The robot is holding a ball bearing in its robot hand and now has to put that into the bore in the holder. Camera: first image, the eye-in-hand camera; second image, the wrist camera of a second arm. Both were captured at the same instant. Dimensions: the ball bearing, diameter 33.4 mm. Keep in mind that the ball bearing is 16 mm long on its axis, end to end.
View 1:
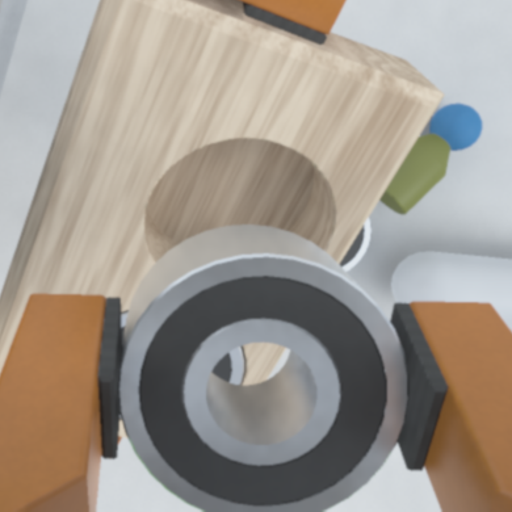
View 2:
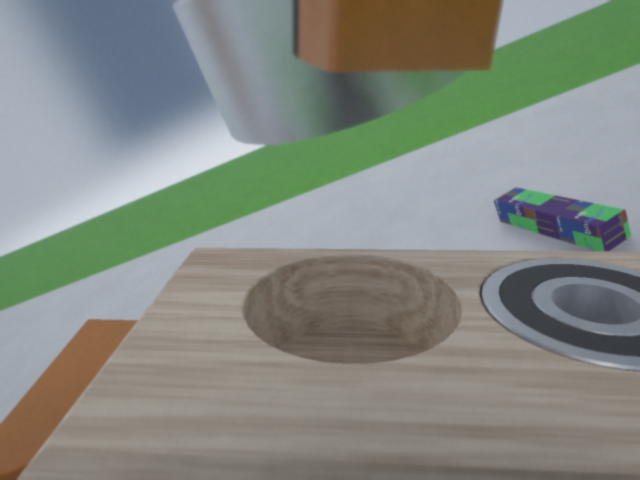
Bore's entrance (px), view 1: x=238, y=225
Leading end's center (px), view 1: x=244, y=342
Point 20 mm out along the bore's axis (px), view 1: x=255, y=291
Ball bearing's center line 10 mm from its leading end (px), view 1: x=254, y=372
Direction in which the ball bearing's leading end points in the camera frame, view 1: [0.08, -0.17, 0.98]
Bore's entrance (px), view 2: x=351, y=298
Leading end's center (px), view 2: x=350, y=84
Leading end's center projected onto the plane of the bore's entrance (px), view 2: x=350, y=311
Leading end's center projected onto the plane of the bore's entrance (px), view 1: x=218, y=219
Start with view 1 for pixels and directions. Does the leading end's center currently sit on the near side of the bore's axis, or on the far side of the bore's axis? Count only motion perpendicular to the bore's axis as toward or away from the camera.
Near side
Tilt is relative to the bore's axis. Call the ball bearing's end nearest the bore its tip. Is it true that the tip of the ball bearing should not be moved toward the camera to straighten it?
No
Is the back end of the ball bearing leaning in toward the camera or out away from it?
toward
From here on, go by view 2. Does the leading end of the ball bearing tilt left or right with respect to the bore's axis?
Right
